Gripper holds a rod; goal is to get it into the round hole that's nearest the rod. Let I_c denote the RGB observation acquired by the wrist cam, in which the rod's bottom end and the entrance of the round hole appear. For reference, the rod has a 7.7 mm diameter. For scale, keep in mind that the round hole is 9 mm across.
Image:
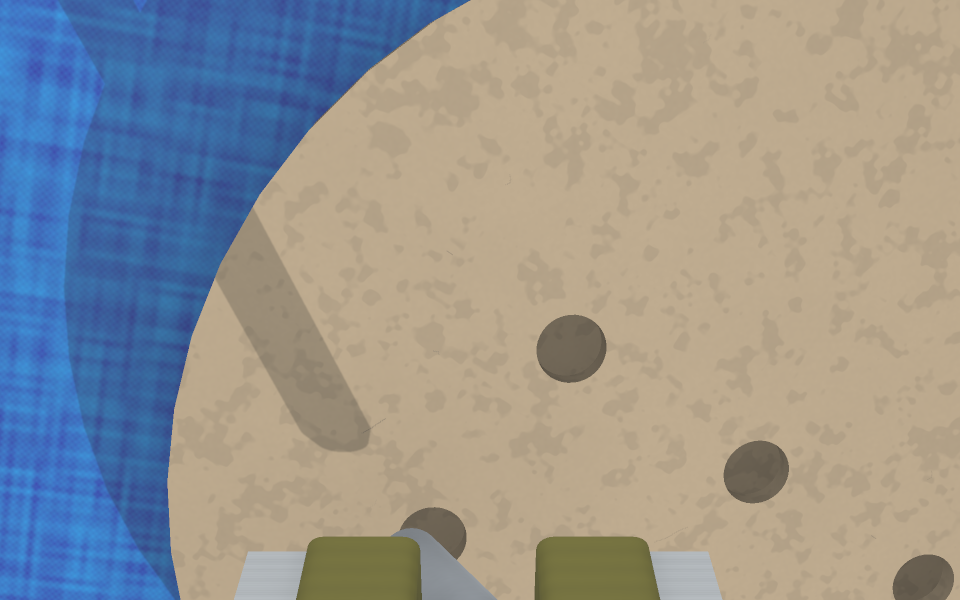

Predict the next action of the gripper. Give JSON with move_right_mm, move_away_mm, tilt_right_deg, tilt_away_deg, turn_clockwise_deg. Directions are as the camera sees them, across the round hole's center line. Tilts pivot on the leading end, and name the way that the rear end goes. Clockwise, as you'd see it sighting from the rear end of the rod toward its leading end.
{"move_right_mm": 3.1, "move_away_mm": 1.9, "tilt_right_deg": -8, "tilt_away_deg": 17, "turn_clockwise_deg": 0}
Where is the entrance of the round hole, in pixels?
(432, 538)
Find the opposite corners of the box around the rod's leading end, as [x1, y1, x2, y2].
[386, 535, 432, 582]
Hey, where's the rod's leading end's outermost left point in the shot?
(386, 561)
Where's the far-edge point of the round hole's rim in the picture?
(435, 569)
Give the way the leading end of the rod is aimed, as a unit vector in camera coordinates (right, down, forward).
[-0.21, 0.07, 0.97]
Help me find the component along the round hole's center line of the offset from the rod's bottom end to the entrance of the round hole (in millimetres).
8.0 mm
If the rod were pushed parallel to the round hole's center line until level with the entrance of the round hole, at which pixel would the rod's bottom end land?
(407, 528)
